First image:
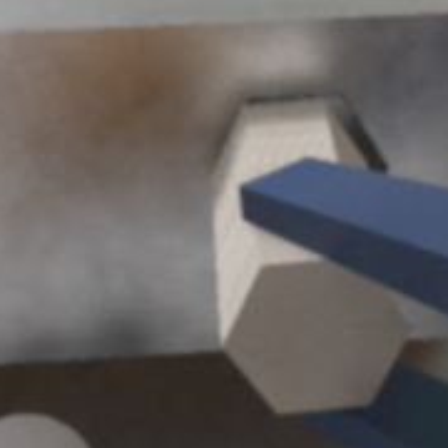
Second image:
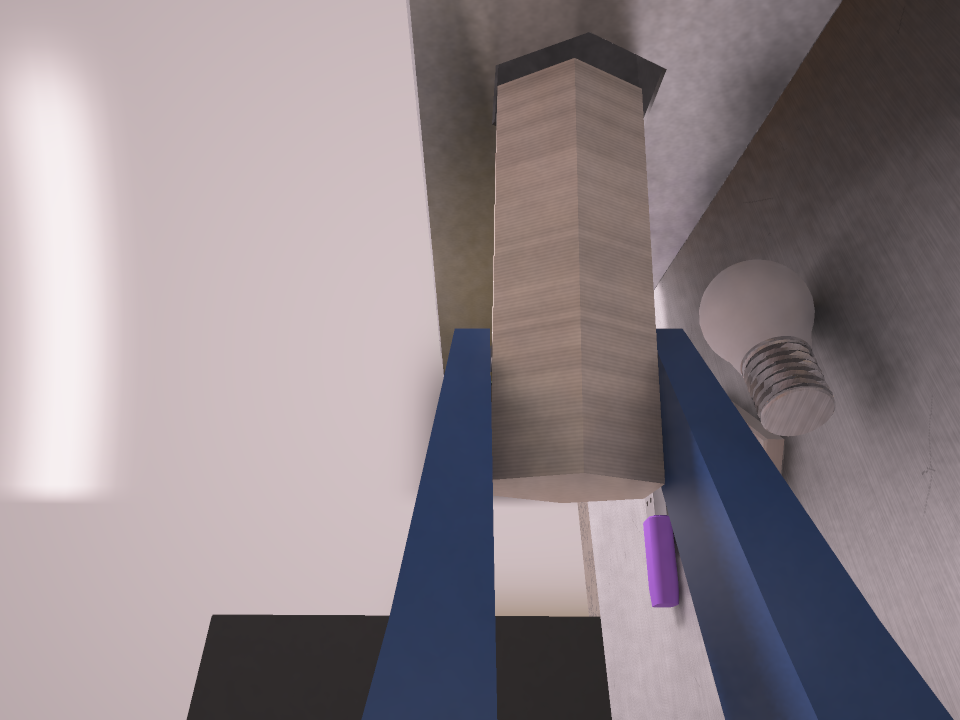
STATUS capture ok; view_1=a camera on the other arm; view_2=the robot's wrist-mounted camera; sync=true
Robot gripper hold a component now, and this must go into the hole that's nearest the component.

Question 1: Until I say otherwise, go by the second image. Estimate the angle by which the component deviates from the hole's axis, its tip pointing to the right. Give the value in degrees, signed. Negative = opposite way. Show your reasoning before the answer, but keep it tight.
Tip at [565, 114]
50 mm back along its center line: [570, 422]
If it were straight, that would be at [575, 425]
The difference has a component of 4.3 px to the left
At about 7.37 px/mm, that's 4.3 / 7.37 = 0.6 mm
Its rear end leans asin(0.6 / 50) = 1° that way, so its tip points to the right
Answer: +1
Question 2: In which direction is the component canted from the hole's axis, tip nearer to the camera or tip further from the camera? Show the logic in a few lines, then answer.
Tip at [565, 114]
50 mm back along its center line: [570, 422]
If it were straight, that would be at [575, 425]
The difference has a component of 2.8 px nearer to the camera
At about 1.51 px/mm, that's 2.8 / 1.51 = 1.9 mm
Its rear end leans asin(1.9 / 50) = 2° that way, so its tip points further from the camera
Answer: Further
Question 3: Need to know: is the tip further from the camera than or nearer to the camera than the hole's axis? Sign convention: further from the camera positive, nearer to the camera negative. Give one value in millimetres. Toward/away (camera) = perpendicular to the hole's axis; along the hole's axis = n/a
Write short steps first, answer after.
The second image: tip at [565, 114], hole at [574, 98]
The first image: tip at [289, 169], hole at [300, 171]
Let g be the gap along the axis, d the offset away from the second image's camera, and s the offset to the right in the second image
s ≈ -1.5 mm
In the second image it looks 2.2 mm out along the axis: 0.81 g + 0.59 d = 2.2
In the first image it looks -1.8 mm across the axis (right is positive): -0.99 d + 0.13 s = -1.8
Solving: g = 1.5 mm, d = 1.6 mm
Answer: +1.6
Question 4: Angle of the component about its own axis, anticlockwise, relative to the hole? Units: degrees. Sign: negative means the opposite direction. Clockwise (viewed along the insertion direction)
+1
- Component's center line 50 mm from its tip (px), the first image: [312, 306]
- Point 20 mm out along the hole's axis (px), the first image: [305, 223]
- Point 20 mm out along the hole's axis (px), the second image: [578, 213]
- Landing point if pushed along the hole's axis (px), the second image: [565, 105]
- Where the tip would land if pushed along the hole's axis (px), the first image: [288, 165]
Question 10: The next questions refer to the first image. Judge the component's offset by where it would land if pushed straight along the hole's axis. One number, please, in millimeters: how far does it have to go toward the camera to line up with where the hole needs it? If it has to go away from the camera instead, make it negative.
-1.2 mm
